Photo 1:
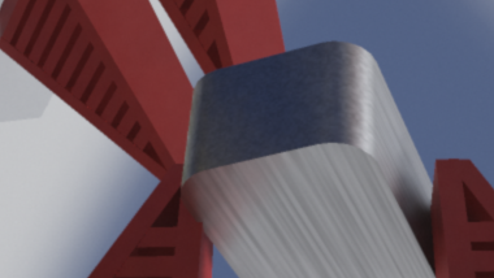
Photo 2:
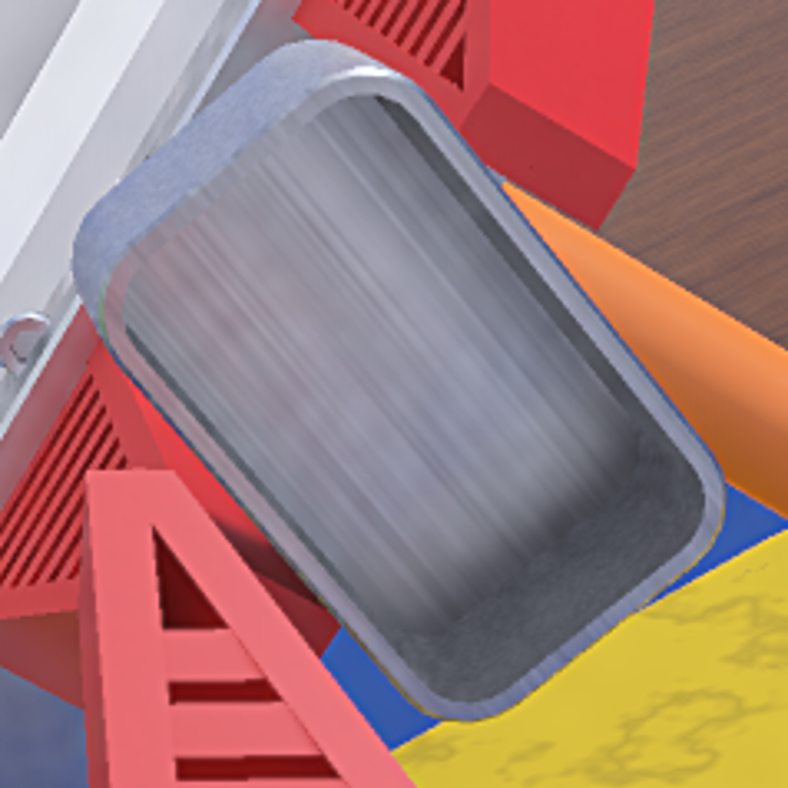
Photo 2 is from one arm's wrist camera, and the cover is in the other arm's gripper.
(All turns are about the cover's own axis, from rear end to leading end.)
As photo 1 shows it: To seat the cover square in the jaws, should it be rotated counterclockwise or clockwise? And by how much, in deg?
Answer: clockwise, 20°
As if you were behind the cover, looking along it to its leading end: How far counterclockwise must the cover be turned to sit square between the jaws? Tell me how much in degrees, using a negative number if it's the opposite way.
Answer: -20
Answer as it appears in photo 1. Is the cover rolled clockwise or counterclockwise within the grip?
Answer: counterclockwise
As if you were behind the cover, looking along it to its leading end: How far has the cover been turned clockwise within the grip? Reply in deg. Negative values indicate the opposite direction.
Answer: -20
